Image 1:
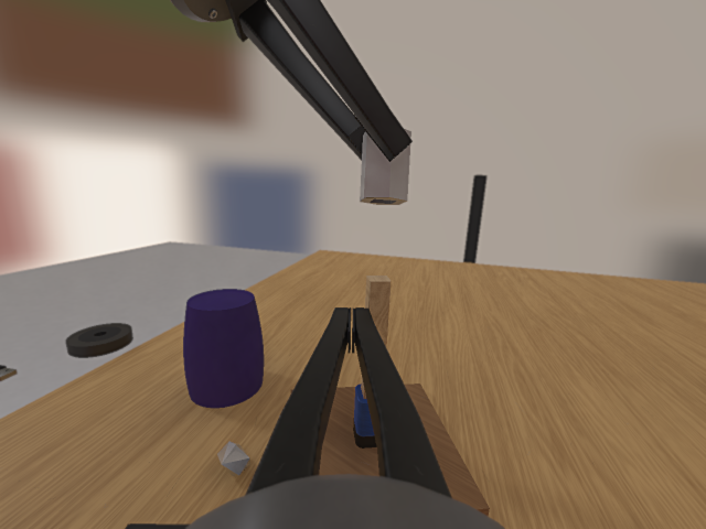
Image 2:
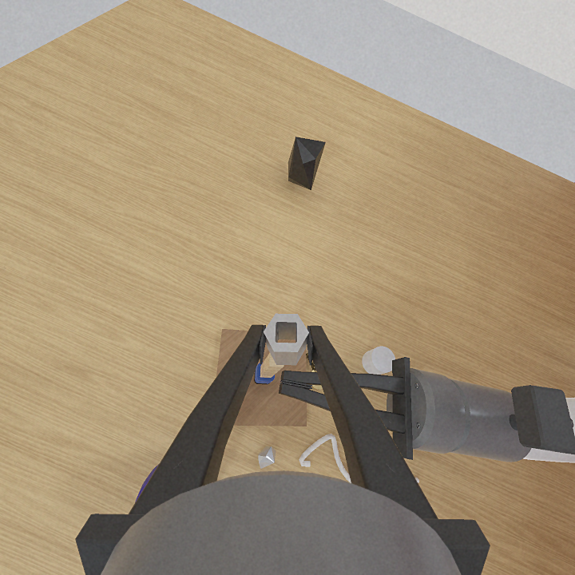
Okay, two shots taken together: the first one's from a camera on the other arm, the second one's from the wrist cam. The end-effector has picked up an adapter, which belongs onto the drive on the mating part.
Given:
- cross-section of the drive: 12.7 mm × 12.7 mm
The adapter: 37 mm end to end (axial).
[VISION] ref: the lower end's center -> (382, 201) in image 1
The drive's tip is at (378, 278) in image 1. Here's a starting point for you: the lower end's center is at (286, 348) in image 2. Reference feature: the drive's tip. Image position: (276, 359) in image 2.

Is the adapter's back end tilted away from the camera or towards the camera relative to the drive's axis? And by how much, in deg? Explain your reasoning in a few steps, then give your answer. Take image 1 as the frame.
If it were straight, the adapter would be seen about 88° from end-on
It's seen about 99° from end-on
Its back end leans 99 - 88 = 11° away from the camera, so its lower end points towards the camera
Final answer: 11 degrees away
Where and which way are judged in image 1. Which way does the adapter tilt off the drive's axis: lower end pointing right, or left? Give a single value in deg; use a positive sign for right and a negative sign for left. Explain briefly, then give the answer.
Lower end at (382, 201)
20 mm back along its center line: (384, 165)
If it were straight, that would be at (385, 164)
The difference has a component of 0.2 px left
At about 1.82 px/mm, that's 0.2 / 1.82 = 0.1 mm
Its back end leans asin(0.1 / 20) = 0° that way
Final answer: 0
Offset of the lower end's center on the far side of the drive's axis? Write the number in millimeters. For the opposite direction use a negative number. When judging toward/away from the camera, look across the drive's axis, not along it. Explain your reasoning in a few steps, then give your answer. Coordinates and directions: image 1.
Image 1: lower end at (382, 201), drive at (378, 278)
Image 2: lower end at (286, 348), drive at (276, 359)
Let g be the gap along the axis, d the offset away from image 1's camera, and s the offset to the right in image 1
s ≈ -0.2 mm
In image 1 it looks 42.9 mm out along the axis: 0.96 g + 0.28 d = 42.9
In image 2 it looks 0.2 mm across the axis (right is positive): -0.9 d - 0.44 s = 0.2
Solving: g = 44.7 mm, d = -0.1 mm
Final answer: -0.1
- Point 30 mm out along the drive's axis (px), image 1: (381, 227)
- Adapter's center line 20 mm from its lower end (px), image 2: (286, 340)
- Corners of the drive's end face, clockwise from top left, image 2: (269, 351), (284, 352), (283, 367), (269, 366)
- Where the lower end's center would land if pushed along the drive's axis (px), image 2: (276, 359)
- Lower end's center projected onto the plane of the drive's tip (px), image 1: (378, 278)
